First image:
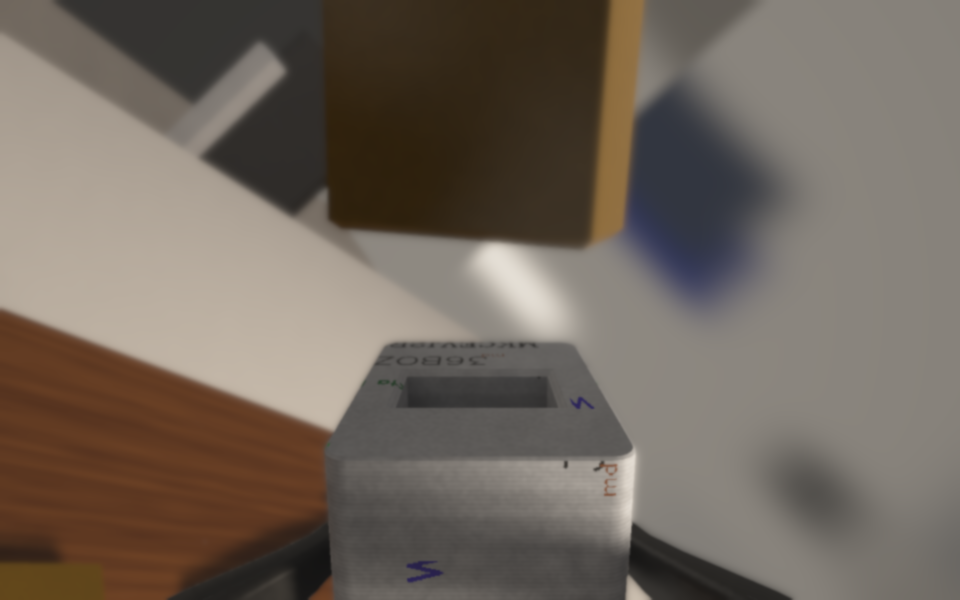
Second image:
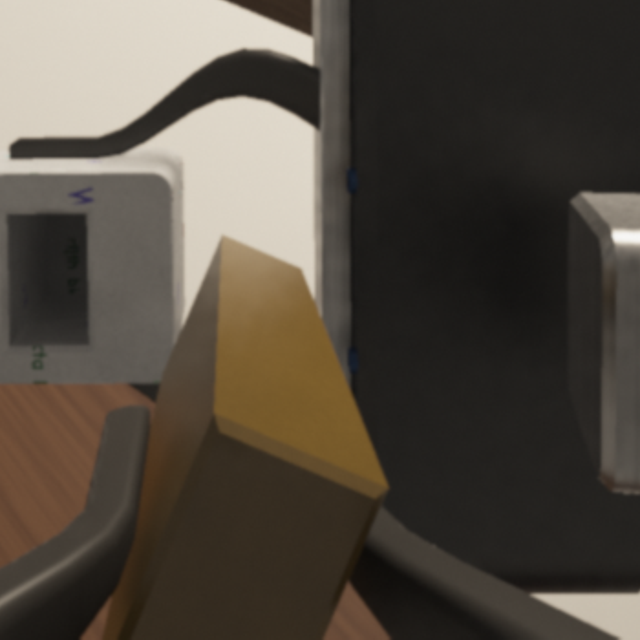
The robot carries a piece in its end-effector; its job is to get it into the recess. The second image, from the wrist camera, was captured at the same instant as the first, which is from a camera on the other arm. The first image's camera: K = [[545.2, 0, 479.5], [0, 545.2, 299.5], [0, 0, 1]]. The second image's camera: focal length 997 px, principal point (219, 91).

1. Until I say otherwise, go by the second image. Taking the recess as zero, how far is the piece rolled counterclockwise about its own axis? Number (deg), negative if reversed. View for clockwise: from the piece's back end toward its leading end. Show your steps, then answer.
Across its leading end, its midline runs from (197, 304) to (267, 333)
Matched to the recess, that would run from (194, 319) to (270, 318)
So it's rolled about 24° clockwise
Answer: -24

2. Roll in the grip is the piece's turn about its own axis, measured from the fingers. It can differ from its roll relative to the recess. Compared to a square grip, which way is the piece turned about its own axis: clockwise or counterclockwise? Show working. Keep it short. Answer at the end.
Across its leading end, its midline runs from (197, 304) to (267, 333)
Square in the fingers, that would run from (194, 319) to (270, 318)
So it's rolled about 24° clockwise
Answer: Clockwise

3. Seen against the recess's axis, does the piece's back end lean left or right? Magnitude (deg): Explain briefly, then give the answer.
Leading end at (232, 318)
50 mm back along its center line: (233, 430)
If it were straight, that would be at (232, 447)
The difference has a component of 0.9 px right
At about 9.49 px/mm, that's 0.9 / 9.49 = 0.1 mm
Its back end leans asin(0.1 / 50) = 0° that way
Answer: 0°

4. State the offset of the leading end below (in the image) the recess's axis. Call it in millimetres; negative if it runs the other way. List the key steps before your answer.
Leading end at (232, 318), recess at (47, 281)
Gap along the axis ≈ 28.0 mm
Pushed straight in, it lands at (232, 277)
Its miss has a component of 4.2 px up in the image
Scale that way ≈ 5.39 px/mm
Offset = 4.2 / 5.39 = 0.8 mm
Answer: -0.8

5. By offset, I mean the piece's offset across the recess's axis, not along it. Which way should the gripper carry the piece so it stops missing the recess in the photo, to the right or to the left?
It should carry it to the left.

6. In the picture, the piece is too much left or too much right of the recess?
Too much right

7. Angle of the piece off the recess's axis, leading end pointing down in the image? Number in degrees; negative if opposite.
2

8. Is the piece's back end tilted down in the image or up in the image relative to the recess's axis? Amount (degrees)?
Up, 2°
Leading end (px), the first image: (479, 233)
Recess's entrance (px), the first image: (477, 386)
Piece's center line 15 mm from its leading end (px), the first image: (485, 55)
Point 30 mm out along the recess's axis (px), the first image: (476, 199)
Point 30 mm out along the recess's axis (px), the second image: (11, 326)
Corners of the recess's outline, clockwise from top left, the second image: (5, 214), (86, 213), (88, 347), (8, 347)
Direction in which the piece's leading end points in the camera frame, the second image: [0.01, -0.01, 1.00]
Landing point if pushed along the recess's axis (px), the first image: (479, 510)

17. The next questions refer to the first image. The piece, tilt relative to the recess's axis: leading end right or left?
Left

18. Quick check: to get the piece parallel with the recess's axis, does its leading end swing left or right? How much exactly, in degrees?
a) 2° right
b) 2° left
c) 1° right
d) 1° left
a
